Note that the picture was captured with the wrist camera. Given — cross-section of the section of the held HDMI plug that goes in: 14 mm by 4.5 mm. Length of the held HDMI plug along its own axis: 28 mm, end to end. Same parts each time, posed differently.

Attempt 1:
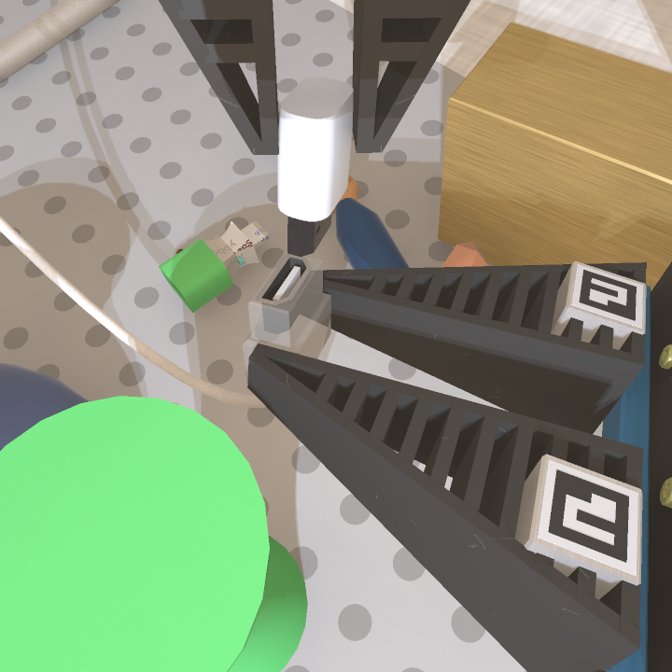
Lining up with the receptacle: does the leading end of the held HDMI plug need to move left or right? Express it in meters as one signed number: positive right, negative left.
-0.005

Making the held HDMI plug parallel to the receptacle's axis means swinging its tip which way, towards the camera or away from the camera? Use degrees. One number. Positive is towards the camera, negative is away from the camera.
+1.2

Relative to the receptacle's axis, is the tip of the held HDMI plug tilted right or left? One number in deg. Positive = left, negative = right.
+2.6

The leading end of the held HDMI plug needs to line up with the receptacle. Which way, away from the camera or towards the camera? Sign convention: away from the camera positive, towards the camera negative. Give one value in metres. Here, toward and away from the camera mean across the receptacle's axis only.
-0.001

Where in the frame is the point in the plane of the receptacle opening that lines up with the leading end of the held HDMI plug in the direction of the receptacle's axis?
(312, 275)

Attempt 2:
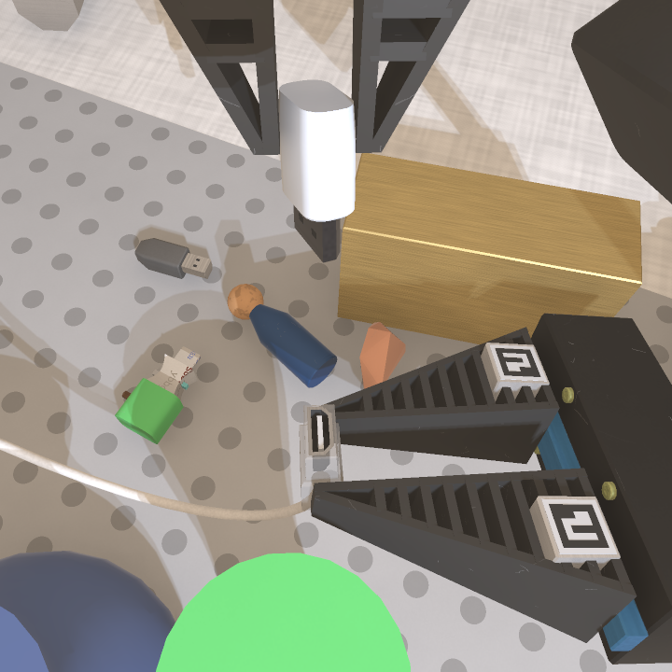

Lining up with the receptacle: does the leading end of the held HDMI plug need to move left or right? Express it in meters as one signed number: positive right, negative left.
0.000

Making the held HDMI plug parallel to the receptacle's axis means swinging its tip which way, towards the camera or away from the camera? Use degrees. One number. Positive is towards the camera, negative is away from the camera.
-4.1

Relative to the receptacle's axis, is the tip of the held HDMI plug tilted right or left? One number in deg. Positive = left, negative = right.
-0.7

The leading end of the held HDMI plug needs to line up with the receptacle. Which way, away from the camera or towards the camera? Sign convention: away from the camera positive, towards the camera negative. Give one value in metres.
+0.005

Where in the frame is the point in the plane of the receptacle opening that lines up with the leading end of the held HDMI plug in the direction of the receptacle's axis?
(320, 444)

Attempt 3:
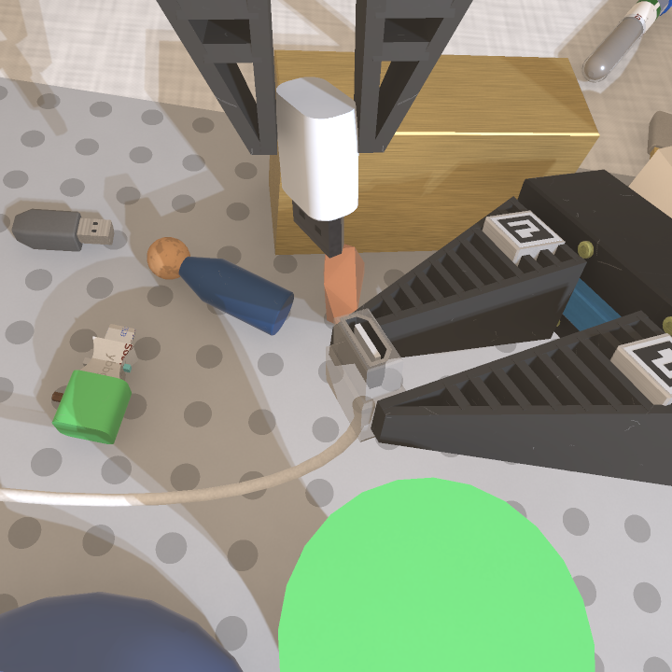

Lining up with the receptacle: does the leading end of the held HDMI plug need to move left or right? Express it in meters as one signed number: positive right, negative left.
+0.010

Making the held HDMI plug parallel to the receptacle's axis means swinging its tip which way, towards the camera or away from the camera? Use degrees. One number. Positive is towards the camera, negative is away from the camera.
+0.8

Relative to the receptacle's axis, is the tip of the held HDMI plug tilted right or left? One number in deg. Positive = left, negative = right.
-1.1

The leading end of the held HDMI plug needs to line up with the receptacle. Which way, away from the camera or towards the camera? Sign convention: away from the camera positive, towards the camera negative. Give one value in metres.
-0.002

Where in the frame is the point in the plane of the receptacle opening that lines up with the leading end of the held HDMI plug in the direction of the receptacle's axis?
(322, 331)

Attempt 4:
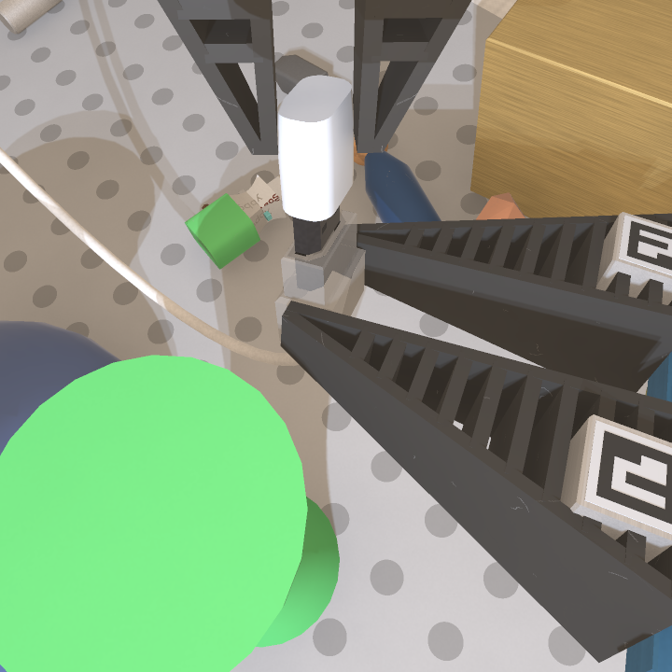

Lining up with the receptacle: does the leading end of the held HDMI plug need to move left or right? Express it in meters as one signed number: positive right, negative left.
0.000

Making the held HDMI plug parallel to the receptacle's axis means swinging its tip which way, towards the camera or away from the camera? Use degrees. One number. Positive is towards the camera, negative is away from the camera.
+0.1

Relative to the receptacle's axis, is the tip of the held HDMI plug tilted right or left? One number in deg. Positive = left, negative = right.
+0.2

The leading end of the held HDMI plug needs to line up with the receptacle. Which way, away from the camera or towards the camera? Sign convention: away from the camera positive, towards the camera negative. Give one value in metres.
0.000

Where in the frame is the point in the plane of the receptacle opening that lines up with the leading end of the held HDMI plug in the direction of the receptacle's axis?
(320, 234)
